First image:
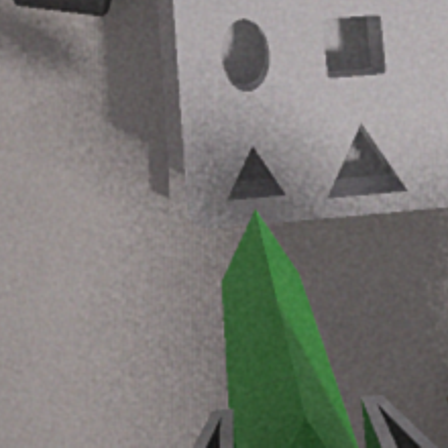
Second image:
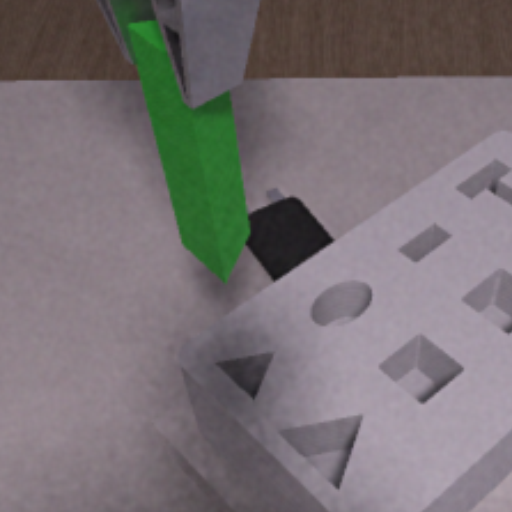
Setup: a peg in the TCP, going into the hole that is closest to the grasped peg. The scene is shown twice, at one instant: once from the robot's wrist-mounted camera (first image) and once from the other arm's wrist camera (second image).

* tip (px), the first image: (258, 254)
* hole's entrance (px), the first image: (255, 180)
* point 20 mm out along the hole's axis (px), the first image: (258, 197)
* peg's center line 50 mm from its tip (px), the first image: (284, 376)
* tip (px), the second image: (219, 253)
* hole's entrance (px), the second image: (248, 371)
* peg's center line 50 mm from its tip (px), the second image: (194, 127)
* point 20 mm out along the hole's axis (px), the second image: (242, 339)
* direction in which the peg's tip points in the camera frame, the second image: [0.01, 0.53, 0.85]
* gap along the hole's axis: 63.4 mm
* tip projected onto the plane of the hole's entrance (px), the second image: (240, 368)
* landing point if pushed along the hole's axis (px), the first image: (248, 184)

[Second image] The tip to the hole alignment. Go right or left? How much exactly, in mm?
right, 2.7 mm

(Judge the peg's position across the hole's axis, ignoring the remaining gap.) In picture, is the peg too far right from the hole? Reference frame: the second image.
No

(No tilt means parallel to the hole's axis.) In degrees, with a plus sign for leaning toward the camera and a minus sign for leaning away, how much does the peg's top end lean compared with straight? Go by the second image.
+2°

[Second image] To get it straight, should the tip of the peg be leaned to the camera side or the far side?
Lean it 2° to the camera side.
